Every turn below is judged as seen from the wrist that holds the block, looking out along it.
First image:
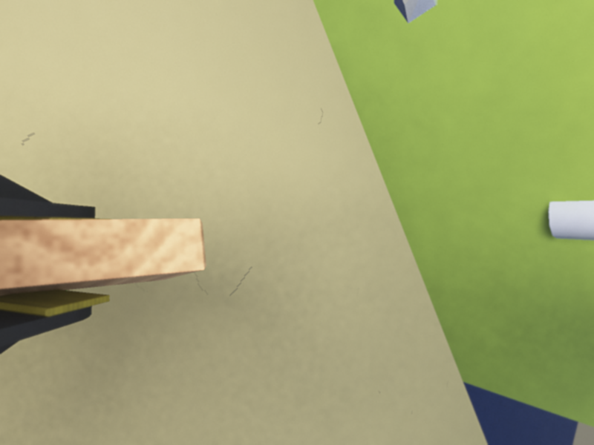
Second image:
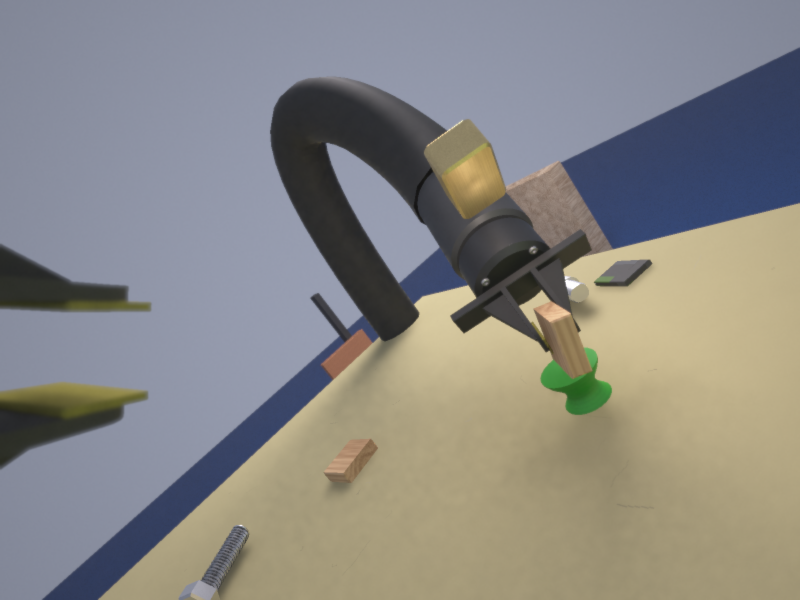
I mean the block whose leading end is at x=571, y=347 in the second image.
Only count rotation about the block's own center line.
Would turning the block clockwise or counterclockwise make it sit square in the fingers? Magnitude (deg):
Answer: clockwise, 12°
